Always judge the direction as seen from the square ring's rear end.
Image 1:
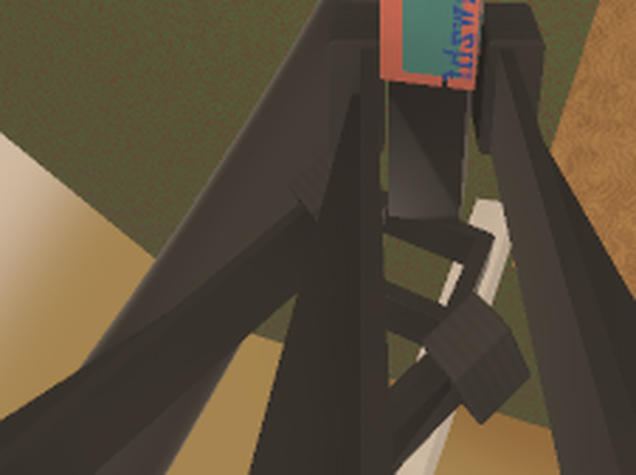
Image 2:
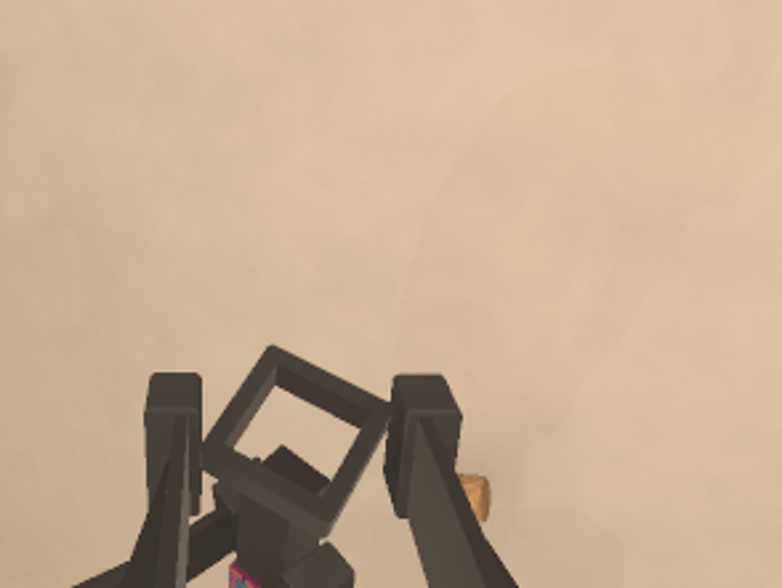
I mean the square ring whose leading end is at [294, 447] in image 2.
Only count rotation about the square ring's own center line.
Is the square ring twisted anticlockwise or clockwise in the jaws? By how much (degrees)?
clockwise, 31°
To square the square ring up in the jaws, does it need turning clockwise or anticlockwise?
anticlockwise
